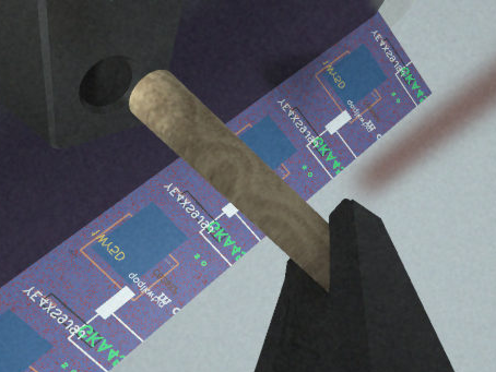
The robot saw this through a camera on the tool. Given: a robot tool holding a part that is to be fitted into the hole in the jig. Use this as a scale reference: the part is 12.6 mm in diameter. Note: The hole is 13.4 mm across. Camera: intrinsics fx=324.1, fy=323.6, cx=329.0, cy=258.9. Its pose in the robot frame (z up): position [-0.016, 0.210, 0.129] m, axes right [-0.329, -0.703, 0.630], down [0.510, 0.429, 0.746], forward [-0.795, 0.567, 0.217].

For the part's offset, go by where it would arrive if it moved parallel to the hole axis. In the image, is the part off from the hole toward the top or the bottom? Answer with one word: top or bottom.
top
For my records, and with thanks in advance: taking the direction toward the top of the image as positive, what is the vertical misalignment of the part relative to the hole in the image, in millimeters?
+5.1 mm
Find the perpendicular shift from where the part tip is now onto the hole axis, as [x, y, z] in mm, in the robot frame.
[0.5, 6.1, 1.0]
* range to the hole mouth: 10.0 cm
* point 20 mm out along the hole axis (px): (177, 146)
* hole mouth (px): (111, 86)
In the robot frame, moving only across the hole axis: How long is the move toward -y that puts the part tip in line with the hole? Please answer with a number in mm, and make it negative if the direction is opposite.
-6.1
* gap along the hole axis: 9.7 mm
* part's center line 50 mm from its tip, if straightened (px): (314, 243)
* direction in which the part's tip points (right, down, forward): [-0.72, -0.68, -0.13]
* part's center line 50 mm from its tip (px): (313, 244)
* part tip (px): (152, 94)
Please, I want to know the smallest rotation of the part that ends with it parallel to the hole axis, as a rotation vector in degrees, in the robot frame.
[1, 1, 0]
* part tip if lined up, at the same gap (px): (144, 116)
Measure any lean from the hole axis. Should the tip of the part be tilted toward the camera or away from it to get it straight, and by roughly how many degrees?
Away from the camera, 2°
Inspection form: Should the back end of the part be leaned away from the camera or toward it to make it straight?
The back end should be leaned 2° toward the camera.
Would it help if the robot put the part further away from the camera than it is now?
Yes
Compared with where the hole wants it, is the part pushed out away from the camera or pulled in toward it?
Pulled in
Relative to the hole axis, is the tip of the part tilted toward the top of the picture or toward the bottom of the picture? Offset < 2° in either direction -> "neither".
neither
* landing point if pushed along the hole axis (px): (118, 62)
